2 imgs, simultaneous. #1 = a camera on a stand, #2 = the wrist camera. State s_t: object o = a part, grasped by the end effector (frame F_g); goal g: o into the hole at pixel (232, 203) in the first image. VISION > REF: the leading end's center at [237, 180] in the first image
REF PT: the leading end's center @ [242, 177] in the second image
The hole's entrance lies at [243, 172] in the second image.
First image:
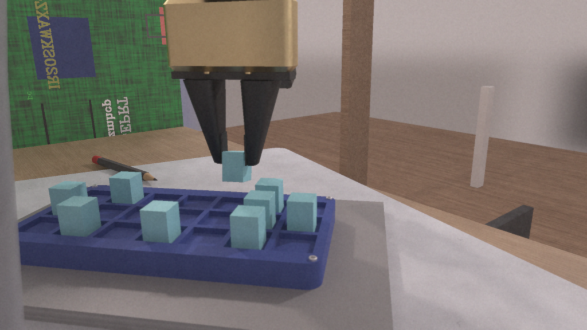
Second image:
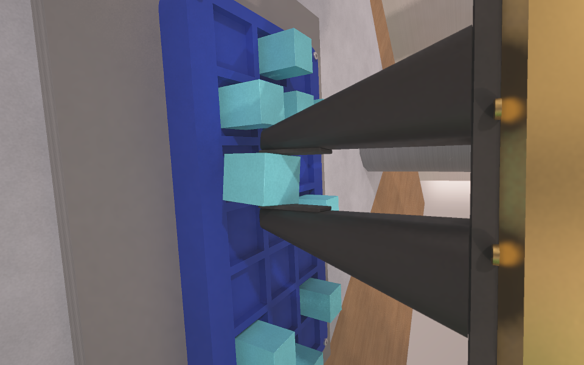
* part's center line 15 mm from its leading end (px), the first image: [237, 162]
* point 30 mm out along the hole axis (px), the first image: [231, 167]
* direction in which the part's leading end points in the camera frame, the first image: [-0.01, 1.00, 0.09]
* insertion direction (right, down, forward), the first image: [0.01, 0.96, 0.28]
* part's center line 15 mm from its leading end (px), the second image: [265, 178]
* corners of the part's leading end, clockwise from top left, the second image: [224, 153], [259, 157], [257, 198], [222, 199]
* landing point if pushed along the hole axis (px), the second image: [218, 177]
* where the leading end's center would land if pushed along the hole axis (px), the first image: [237, 196]
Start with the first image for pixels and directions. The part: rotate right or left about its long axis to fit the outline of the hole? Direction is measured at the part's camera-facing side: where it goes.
right
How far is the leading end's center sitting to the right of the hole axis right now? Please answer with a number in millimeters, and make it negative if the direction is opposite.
4.3
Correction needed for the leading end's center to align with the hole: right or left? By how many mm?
left, 4.3 mm
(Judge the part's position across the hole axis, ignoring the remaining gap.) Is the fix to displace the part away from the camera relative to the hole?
No
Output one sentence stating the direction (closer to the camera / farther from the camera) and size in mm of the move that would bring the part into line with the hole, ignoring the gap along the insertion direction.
Move it 16.1 mm closer to the camera.
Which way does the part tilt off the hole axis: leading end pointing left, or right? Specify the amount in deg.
left, 3°
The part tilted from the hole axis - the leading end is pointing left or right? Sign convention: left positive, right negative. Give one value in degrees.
3
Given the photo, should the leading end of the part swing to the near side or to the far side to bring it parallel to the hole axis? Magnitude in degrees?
far side, 11°
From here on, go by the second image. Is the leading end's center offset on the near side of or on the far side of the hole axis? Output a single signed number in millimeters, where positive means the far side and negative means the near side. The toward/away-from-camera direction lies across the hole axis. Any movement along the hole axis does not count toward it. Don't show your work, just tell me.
-16.5
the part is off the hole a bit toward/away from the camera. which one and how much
toward, 16.5 mm
